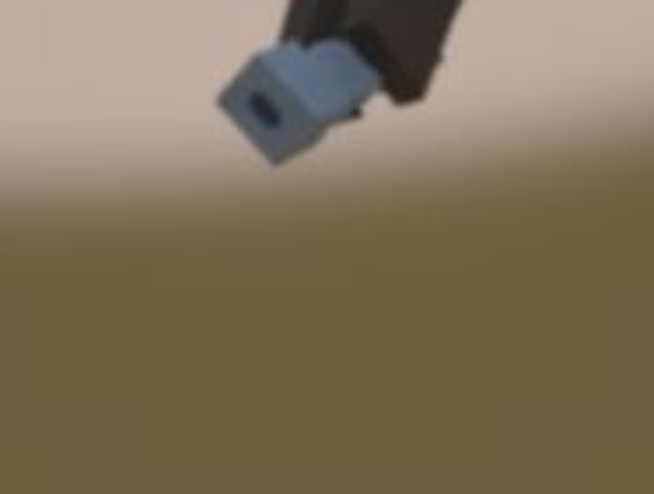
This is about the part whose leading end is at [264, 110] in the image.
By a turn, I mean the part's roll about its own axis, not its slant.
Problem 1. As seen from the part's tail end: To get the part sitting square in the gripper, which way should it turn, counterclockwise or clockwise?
Counterclockwise
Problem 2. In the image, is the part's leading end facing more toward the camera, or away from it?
Toward
